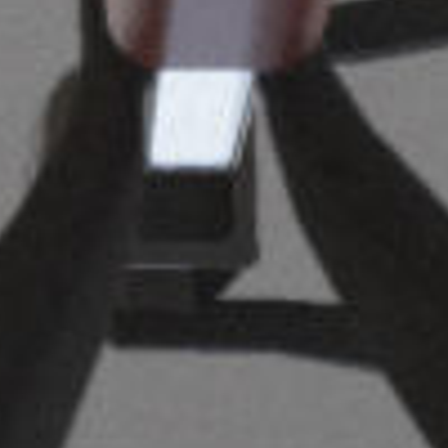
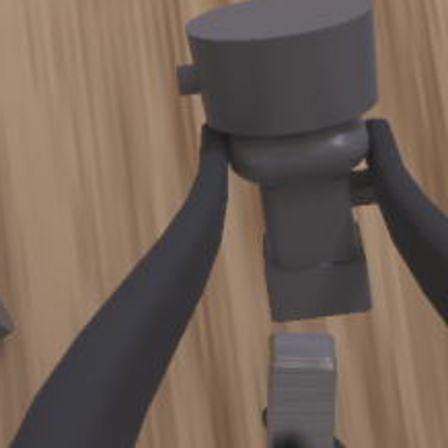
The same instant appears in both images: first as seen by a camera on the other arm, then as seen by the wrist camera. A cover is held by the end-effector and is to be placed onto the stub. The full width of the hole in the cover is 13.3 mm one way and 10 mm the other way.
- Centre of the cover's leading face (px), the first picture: (179, 165)
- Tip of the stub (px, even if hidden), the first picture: (184, 107)
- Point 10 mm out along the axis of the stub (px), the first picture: (179, 133)
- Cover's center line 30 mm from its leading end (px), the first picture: (146, 180)
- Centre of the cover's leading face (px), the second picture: (319, 294)
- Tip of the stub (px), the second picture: (302, 344)
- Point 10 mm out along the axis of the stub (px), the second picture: (304, 297)
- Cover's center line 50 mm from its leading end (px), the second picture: (281, 31)
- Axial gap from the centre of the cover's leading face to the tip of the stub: 10.6 mm
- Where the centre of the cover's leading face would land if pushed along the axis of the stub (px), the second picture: (317, 344)
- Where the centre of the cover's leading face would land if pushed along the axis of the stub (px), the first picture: (184, 139)
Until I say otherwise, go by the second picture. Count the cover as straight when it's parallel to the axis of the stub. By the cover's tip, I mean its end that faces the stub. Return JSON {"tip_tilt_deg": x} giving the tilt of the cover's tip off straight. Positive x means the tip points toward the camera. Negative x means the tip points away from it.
{"tip_tilt_deg": 3}
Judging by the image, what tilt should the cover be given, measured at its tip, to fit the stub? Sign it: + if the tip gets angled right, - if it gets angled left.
-10°
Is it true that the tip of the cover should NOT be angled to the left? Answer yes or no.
no
